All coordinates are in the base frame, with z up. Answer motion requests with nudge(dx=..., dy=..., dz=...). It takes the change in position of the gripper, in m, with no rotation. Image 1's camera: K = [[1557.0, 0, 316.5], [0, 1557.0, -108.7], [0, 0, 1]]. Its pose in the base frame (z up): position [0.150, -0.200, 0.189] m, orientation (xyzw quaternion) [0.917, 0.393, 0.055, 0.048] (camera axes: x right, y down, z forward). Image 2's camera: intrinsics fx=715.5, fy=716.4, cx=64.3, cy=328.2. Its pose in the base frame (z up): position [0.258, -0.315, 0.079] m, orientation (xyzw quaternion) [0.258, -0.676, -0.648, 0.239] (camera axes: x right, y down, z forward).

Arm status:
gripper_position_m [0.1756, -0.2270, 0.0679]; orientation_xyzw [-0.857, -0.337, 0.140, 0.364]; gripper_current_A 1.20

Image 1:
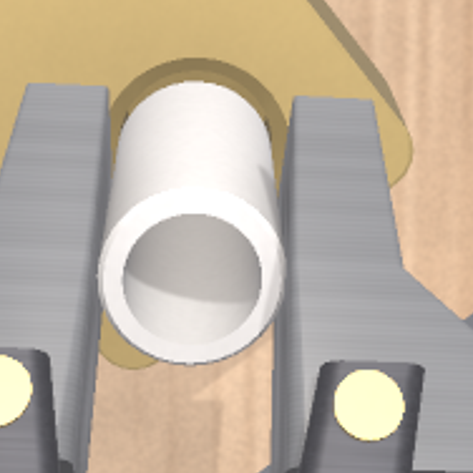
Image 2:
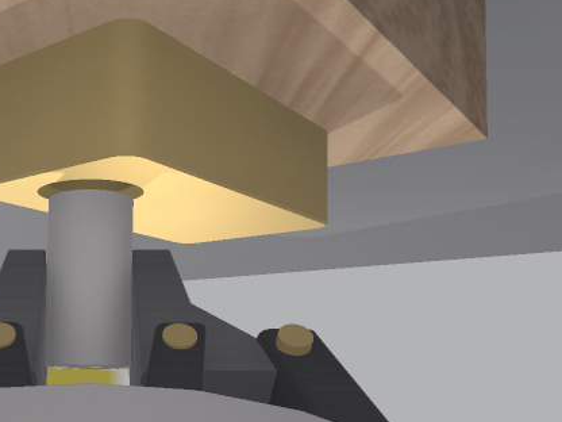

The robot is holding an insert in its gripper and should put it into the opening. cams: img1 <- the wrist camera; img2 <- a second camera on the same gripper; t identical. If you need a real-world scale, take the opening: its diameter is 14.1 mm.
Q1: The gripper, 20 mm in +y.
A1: nudge(dx=0.0000, dy=0.0200, dz=0.0000)

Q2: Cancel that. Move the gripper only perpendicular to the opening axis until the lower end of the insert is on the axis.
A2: nudge(dx=0.0000, dy=0.0001, dz=0.0000)
